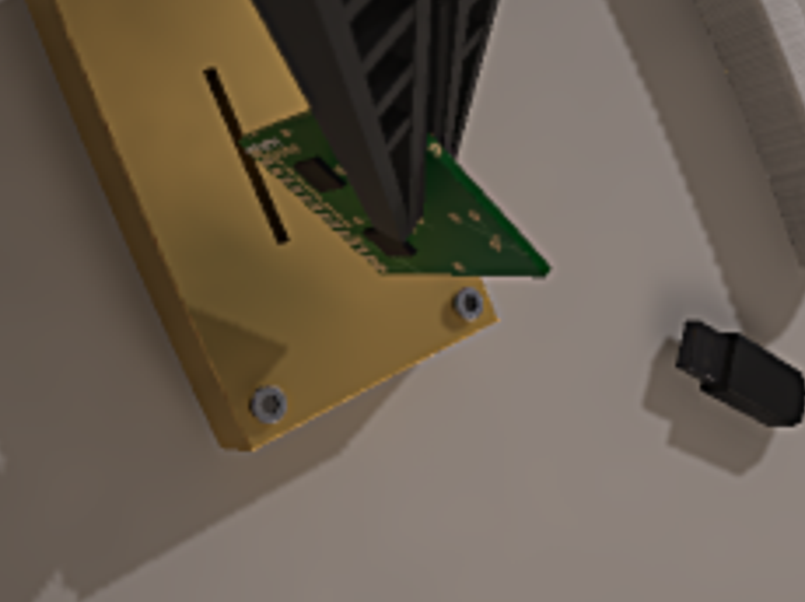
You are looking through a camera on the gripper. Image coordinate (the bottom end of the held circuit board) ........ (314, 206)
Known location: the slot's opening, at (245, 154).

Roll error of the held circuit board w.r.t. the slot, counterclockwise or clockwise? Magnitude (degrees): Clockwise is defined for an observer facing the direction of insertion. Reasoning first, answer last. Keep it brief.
Across its leading end, its midline runs from (240, 139) to (383, 271)
Matched to the slot, that would run from (280, 110) to (348, 301)
So it's rolled about 29° counterclockwise
Final answer: 29 degrees counterclockwise
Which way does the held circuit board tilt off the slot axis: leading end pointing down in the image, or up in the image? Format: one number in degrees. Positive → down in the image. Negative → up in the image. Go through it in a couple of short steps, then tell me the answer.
Leading end at (314, 206)
30 mm back along its center line: (425, 190)
If it were straight, that would be at (411, 155)
The difference has a component of 32.4 px down in the image
At about 7.95 px/mm, that's 32.4 / 7.95 = 4.1 mm
Its rear end leans asin(4.1 / 30) = 8° that way, so its leading end points up in the image
Final answer: -8
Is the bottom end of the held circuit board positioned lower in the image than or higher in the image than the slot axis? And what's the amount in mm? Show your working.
Leading end at (314, 206), slot at (245, 154)
Gap along the axis ≈ 10.6 mm
Pushed straight in, it lands at (289, 221)
Its miss has a component of 62.2 px down in the image
Scale that way ≈ 6.01 px/mm
Offset = 62.2 / 6.01 = 10.3 mm
Final answer: 10.3 mm lower
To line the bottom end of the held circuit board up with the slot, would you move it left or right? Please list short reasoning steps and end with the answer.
Leading end at (314, 206), slot at (245, 154)
Gap along the axis ≈ 10.6 mm
Pushed straight in, it lands at (289, 221)
Its miss has a component of 45.7 px right
Scale that way ≈ 5.96 px/mm
Offset = 45.7 / 5.96 = 7.7 mm
Final answer: Left
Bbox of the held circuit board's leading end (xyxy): [237, 135, 386, 275]
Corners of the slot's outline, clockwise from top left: (202, 70), (214, 66), (290, 240), (278, 245)
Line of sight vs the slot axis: 24 degrees
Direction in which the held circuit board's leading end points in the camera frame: [-0.54, -0.20, 0.82]
